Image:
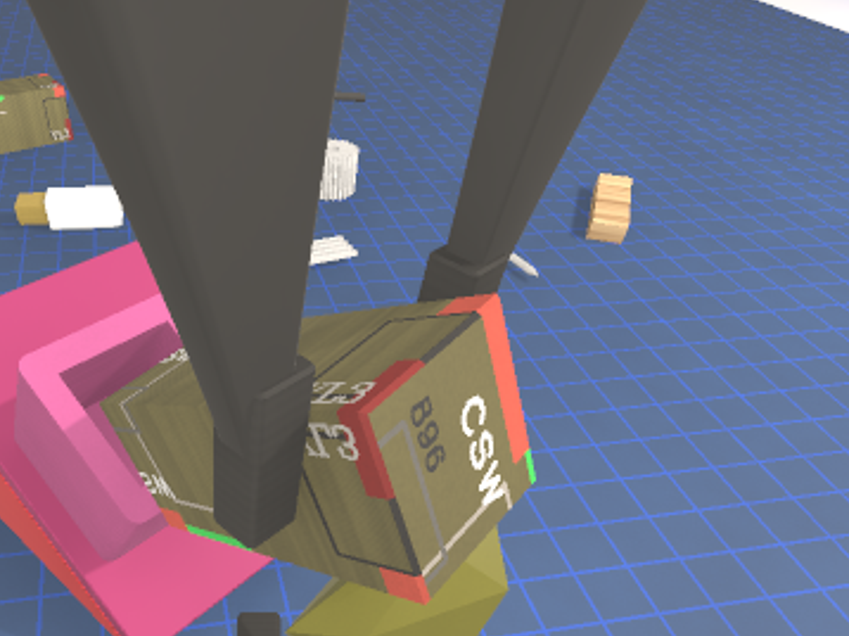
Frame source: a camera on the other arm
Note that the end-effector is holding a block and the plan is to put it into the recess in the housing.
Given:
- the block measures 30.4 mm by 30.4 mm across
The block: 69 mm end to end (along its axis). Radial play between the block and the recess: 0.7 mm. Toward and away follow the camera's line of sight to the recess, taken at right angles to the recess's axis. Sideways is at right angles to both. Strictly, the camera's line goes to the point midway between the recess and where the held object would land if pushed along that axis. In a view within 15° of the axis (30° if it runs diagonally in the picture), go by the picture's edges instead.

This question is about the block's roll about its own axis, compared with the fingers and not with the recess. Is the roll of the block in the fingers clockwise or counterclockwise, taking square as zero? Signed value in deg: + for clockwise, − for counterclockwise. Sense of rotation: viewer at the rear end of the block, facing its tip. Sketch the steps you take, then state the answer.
Across its tip, its midline runs from [156, 367] to [215, 483]
Square in the fingers, that would run from [162, 364] to [210, 487]
So it's rolled about 7° counterclockwise
=> -7
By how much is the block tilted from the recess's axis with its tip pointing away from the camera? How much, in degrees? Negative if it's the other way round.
13
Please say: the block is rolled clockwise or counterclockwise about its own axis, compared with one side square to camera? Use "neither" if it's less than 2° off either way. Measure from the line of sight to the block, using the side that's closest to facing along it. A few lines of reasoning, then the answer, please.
Across its tip, its midline runs from [156, 367] to [215, 483]
Square to the camera, that would run from [191, 359] to [183, 495]
So it's rolled about 36° counterclockwise
=> Counterclockwise
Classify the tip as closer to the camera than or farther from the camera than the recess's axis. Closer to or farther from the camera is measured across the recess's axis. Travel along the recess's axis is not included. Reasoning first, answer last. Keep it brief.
Tip at [187, 428], recess at [154, 400]
Gap along the axis ≈ 12.8 mm
Pushed straight in, it lands at [172, 450]
Its miss has a component of 33.7 px closer to the camera
Scale that way ≈ 3.74 px/mm
Offset = 33.7 / 3.74 = 9.0 mm
=> Closer
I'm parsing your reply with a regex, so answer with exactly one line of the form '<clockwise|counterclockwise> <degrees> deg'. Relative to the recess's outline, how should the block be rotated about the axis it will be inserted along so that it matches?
clockwise 5 deg
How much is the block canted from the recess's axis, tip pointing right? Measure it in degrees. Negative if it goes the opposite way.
-27
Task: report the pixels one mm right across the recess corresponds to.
4.4
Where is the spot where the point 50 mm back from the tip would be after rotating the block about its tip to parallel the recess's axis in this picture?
[280, 289]
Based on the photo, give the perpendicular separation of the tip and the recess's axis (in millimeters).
13.0 mm
